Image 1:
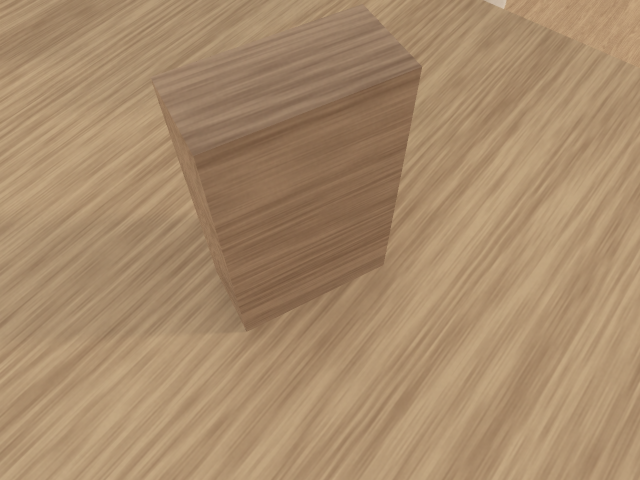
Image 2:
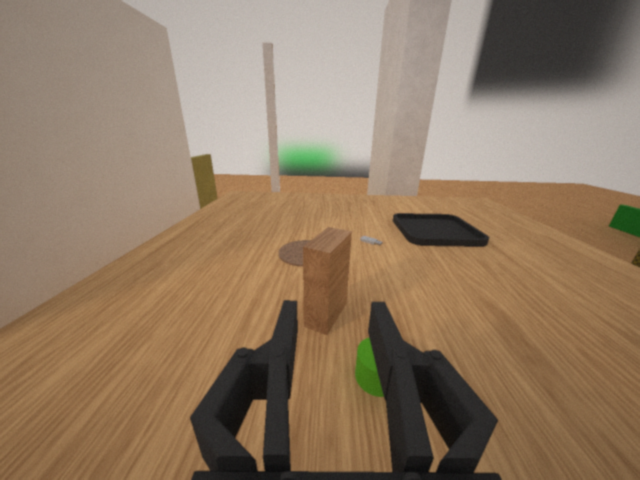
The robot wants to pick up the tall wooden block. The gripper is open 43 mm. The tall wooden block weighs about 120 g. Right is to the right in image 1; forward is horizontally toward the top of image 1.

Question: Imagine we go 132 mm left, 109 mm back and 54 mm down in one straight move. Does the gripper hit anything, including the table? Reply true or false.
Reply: true
